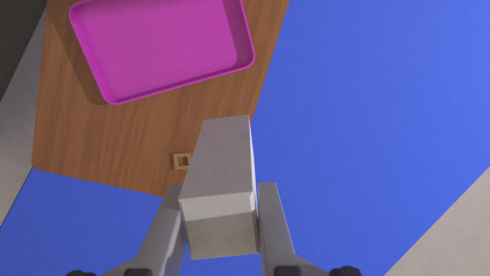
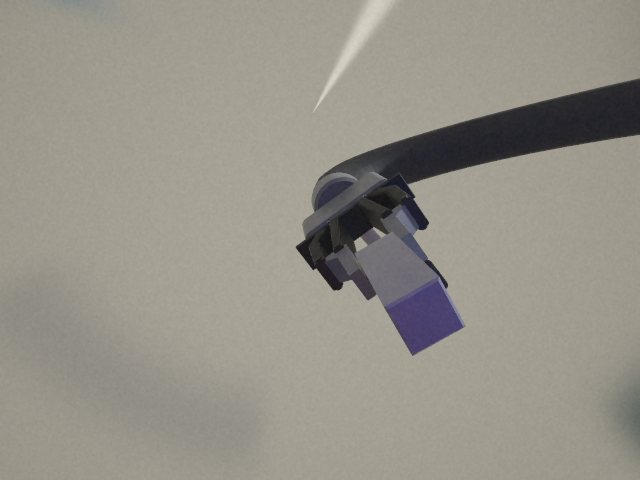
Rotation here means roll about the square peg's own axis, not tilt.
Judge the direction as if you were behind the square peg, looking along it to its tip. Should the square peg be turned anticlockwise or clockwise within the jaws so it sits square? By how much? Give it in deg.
Clockwise, 6 deg

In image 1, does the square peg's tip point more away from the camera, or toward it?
Away

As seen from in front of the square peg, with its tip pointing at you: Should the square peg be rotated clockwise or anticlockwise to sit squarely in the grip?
Anticlockwise

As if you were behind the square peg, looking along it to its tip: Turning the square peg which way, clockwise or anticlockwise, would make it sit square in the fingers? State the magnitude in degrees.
Clockwise, 6 deg

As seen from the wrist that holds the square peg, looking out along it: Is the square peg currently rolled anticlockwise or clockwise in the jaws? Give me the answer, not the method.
Anticlockwise
